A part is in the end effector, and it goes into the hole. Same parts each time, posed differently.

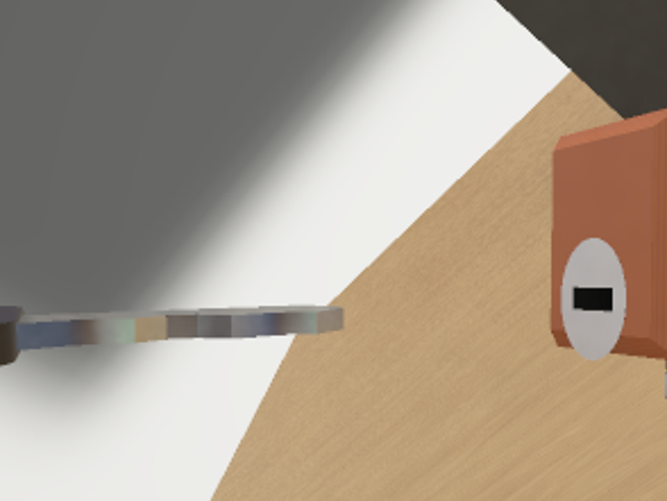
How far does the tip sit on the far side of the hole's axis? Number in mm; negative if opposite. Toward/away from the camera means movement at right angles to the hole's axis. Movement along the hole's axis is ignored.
3.7
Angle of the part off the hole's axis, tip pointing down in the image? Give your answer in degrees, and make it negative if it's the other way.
-2
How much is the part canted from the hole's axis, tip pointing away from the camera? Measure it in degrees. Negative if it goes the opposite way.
-3
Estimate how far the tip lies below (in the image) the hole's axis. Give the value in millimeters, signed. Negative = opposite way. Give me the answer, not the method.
1.9
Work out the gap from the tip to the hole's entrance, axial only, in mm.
26.2

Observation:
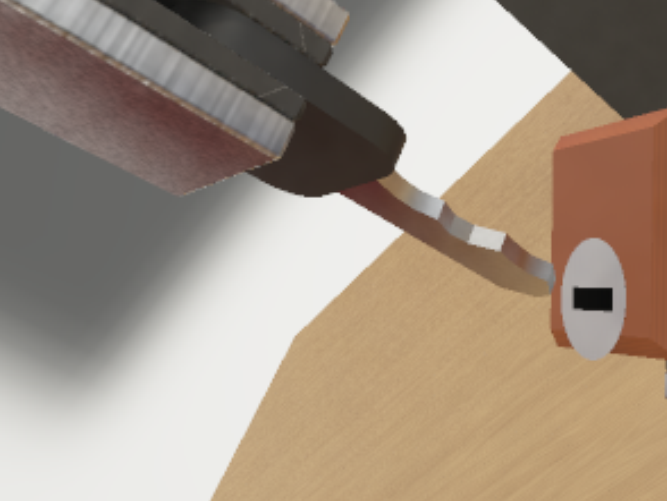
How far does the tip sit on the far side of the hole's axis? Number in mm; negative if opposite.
1.7
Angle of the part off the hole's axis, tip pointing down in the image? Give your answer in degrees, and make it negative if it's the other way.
25
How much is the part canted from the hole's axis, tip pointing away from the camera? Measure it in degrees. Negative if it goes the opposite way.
10
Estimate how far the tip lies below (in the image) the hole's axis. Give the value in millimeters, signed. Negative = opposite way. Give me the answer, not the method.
-1.2
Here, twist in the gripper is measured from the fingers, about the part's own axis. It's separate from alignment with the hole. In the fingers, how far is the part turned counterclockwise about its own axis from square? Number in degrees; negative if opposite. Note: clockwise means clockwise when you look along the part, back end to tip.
0
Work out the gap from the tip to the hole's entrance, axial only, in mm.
5.0

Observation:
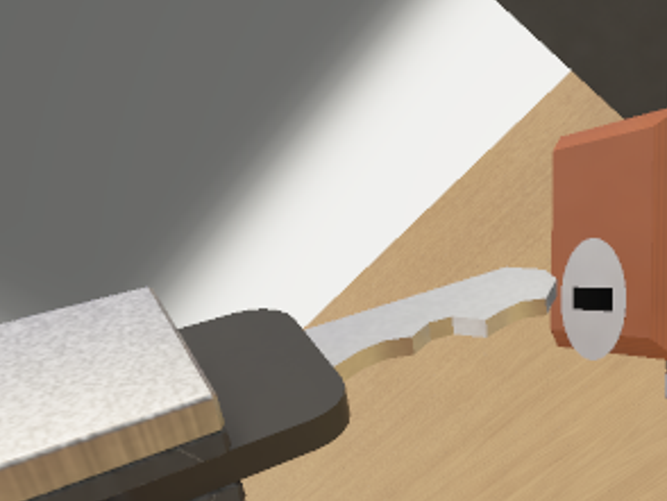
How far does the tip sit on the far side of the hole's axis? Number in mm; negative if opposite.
-2.2
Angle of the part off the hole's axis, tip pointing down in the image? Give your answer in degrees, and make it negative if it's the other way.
-18
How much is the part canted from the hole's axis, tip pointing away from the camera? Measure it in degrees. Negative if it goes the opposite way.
-1
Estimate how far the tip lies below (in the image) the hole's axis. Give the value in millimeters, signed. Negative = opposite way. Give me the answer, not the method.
-1.8
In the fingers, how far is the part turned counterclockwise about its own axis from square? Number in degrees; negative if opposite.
0
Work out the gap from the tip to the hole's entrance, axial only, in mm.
6.6

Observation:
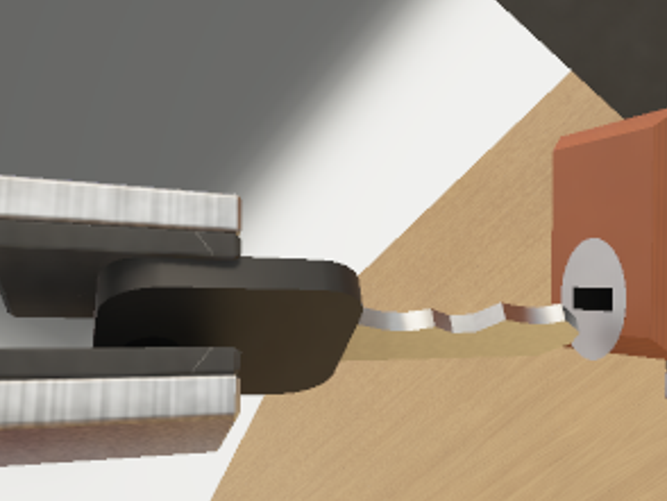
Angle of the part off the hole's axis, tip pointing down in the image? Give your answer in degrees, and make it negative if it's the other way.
1
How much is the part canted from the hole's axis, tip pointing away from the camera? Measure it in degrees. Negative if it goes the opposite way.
-2
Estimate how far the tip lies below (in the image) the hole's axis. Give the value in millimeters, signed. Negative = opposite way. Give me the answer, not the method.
3.5
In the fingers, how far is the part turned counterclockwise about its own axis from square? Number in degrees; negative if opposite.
15
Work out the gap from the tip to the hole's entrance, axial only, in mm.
2.4
